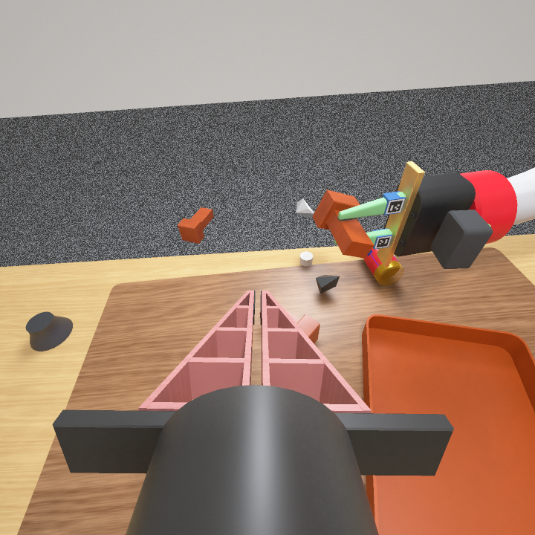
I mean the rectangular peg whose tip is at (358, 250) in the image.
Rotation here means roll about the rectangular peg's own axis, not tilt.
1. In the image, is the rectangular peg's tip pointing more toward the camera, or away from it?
toward

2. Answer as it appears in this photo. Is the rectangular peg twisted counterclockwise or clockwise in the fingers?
clockwise
